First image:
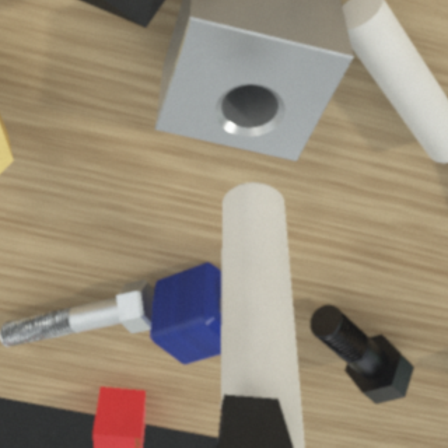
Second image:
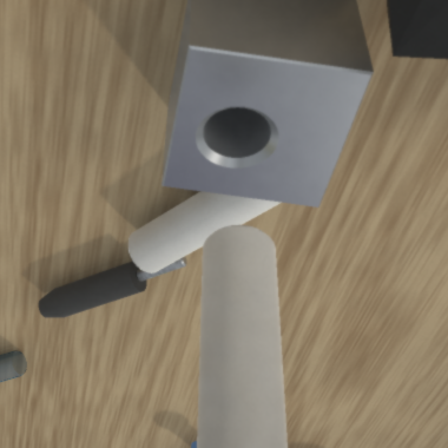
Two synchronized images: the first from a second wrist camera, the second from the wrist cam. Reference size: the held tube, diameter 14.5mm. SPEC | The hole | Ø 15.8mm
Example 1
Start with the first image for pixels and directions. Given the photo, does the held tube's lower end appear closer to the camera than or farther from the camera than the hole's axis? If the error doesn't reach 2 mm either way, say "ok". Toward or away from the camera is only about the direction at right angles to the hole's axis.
ok
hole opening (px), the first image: (249, 111)
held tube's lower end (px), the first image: (253, 200)
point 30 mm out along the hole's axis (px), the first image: (252, 193)
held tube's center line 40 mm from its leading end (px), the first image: (259, 360)
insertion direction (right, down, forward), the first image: [0.07, -0.66, 0.75]
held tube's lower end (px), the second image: (238, 246)
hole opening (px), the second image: (236, 138)
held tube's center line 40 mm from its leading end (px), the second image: (241, 438)
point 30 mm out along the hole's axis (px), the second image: (239, 237)
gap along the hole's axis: 32.3 mm
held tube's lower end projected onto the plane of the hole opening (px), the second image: (236, 138)
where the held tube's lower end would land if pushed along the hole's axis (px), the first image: (250, 111)
